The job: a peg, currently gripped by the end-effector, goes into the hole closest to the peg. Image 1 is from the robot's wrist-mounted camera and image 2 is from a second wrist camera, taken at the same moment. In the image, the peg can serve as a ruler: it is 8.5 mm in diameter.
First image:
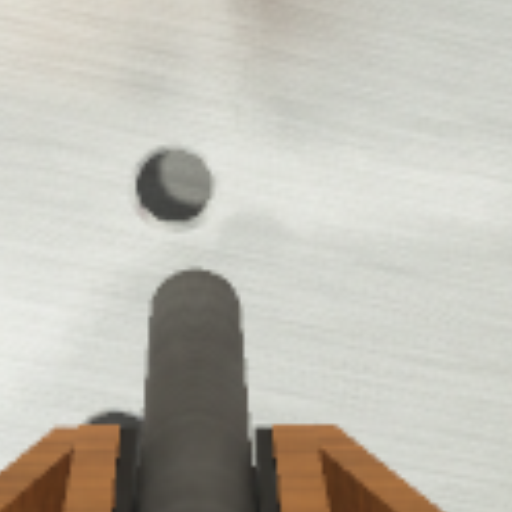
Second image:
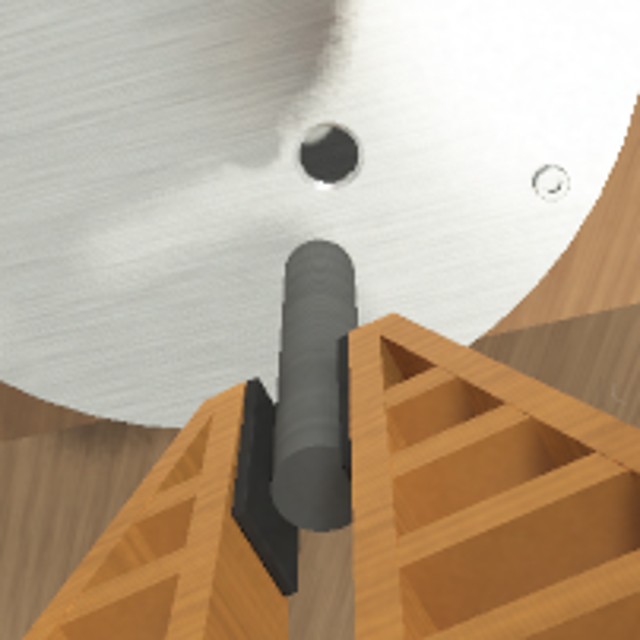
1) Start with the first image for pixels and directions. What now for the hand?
Shift the peg 1.1 mm to the left and 1.8 mm away from the viewer. Then guide it straight in.
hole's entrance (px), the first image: (175, 189)
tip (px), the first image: (195, 311)
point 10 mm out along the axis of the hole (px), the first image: (176, 217)
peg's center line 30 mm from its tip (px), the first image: (196, 463)
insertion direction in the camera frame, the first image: [-0.02, -0.36, 0.93]
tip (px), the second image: (319, 272)
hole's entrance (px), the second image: (328, 156)
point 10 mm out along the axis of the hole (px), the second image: (327, 176)
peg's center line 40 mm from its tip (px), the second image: (320, 441)
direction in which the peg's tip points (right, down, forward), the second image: [0.01, -0.35, 0.94]
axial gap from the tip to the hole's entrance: 41.1 mm
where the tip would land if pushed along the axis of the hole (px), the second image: (328, 170)
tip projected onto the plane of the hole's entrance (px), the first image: (183, 173)
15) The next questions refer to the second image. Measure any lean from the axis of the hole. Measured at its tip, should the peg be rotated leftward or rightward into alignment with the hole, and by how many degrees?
Rightward, 2°
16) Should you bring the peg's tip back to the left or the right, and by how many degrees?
The right, 2°
